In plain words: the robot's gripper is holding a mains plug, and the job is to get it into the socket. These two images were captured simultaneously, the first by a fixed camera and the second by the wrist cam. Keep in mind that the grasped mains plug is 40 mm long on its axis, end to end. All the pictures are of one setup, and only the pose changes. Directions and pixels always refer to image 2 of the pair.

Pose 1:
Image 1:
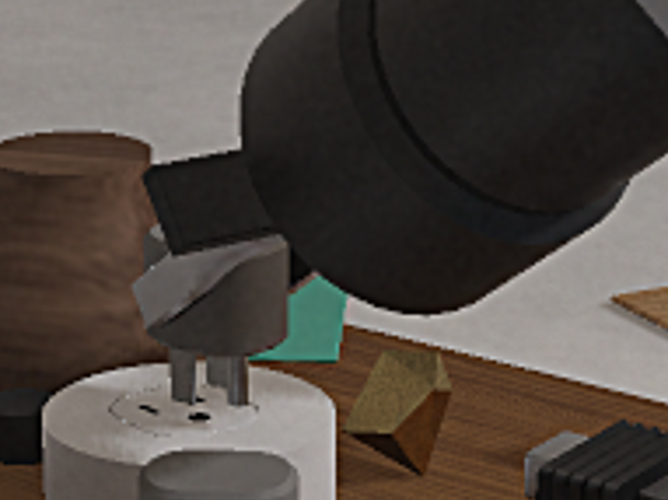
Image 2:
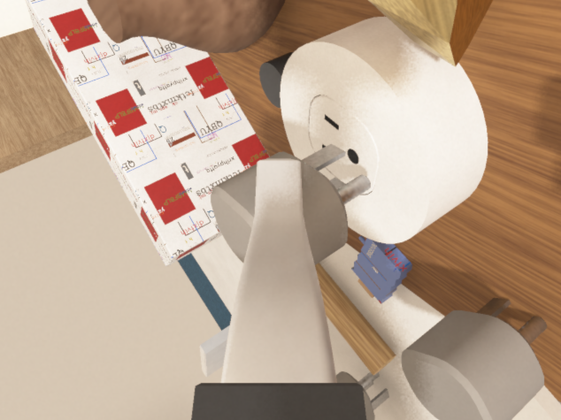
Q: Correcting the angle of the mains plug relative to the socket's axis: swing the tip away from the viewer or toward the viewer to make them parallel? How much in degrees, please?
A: 0°
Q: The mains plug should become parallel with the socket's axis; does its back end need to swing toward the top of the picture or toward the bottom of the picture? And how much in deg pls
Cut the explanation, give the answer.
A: 1° up
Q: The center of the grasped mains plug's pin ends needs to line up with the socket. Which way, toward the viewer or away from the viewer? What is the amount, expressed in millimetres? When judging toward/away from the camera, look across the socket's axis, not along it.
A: 7.8 mm away
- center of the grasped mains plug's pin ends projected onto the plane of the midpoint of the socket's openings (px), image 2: (366, 164)

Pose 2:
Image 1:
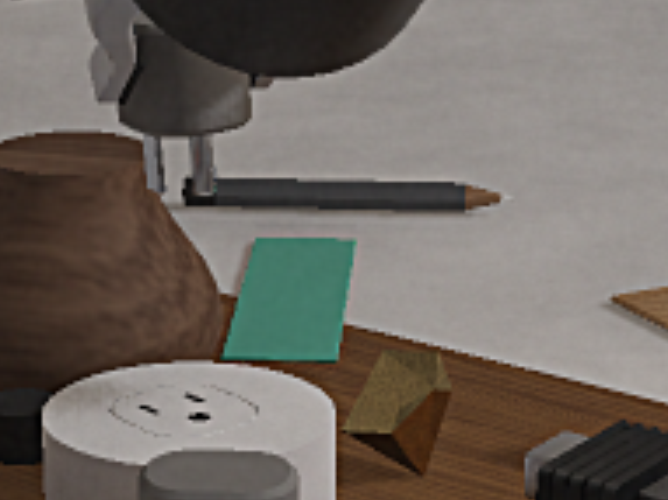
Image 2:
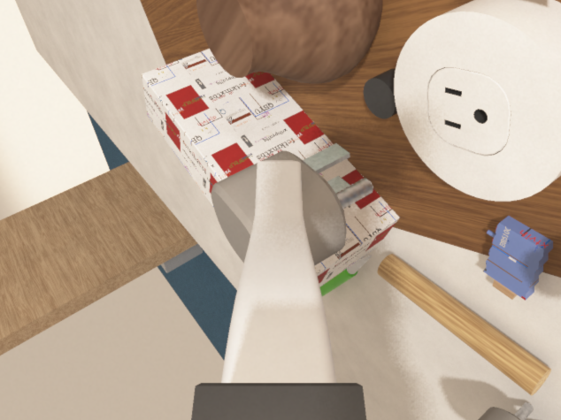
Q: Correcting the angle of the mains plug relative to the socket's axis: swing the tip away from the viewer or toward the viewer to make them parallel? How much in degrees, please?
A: 5° away
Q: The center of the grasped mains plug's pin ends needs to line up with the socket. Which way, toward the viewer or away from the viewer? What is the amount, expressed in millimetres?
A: 2.4 mm away
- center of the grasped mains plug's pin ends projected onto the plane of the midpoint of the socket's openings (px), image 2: (469, 107)

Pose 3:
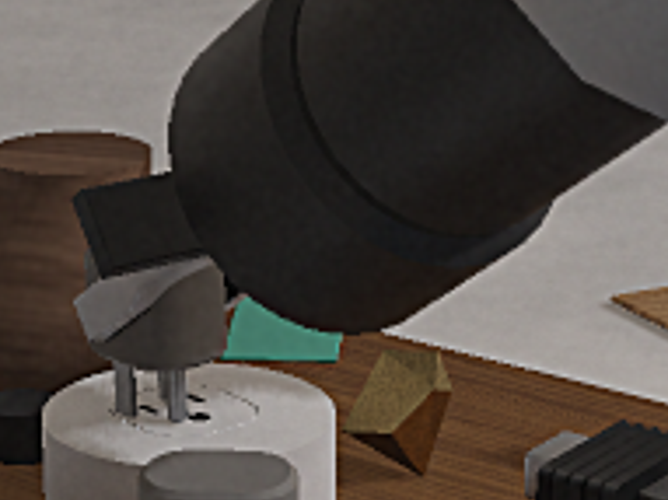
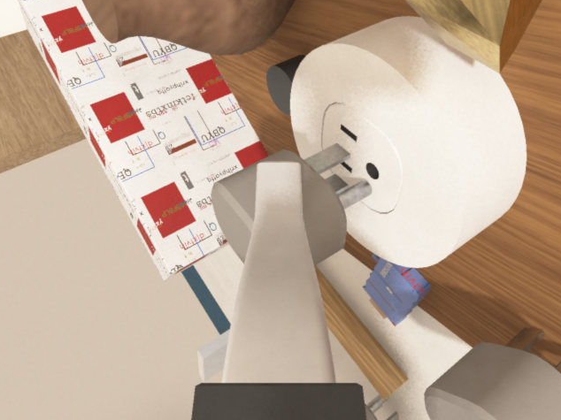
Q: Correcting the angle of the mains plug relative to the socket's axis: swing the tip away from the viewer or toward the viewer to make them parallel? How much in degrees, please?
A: 2° away
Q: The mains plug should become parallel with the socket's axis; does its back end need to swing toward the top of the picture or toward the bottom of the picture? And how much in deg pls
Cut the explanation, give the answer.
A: 1° down
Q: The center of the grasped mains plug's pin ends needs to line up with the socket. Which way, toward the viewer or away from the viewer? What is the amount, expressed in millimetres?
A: 5.3 mm toward
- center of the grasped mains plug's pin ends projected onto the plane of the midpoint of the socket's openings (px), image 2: (355, 174)

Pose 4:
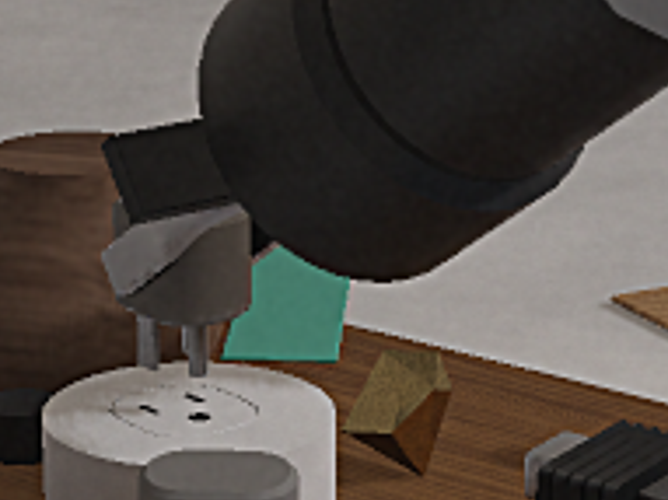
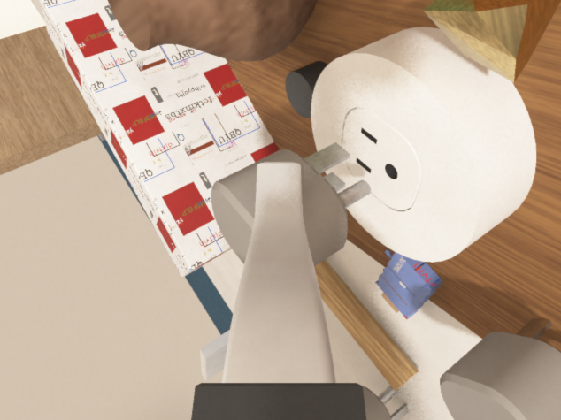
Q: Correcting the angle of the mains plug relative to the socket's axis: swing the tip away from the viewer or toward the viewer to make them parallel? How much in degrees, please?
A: 0°
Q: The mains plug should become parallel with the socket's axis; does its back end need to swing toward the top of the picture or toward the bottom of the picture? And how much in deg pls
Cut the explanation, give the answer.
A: 0°
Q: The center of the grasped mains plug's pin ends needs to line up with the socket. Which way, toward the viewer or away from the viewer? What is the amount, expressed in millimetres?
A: 0.0 mm
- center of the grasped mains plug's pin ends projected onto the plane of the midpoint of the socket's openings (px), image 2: (377, 160)

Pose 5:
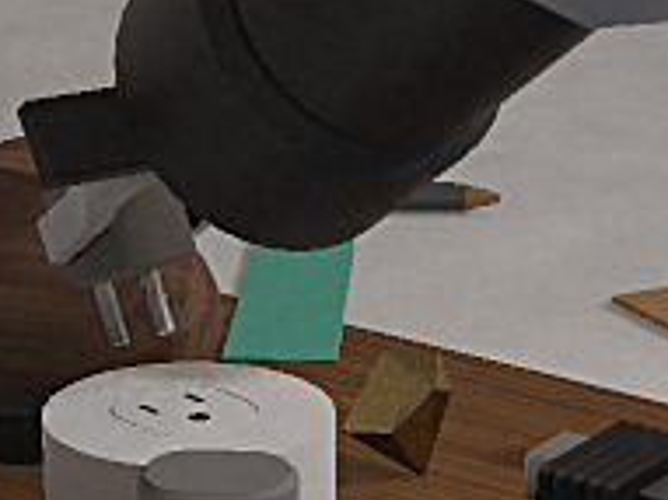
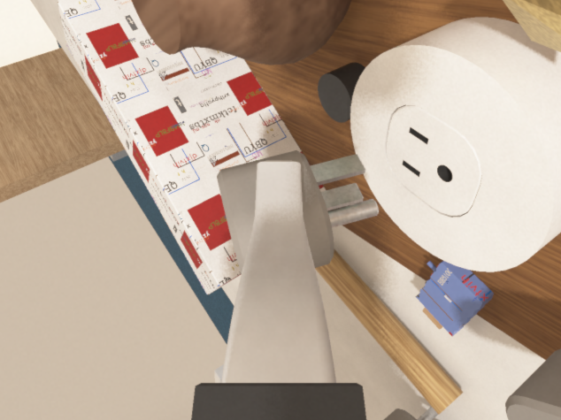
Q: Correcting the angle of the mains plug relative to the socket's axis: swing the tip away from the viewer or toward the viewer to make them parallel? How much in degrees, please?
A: 16° away
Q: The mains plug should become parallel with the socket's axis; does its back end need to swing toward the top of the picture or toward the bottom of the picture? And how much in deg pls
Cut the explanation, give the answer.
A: 15° down
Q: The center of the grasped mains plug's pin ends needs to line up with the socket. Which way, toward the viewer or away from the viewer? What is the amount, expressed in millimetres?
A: 6.6 mm toward
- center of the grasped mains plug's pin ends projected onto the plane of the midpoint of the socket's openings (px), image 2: (412, 164)
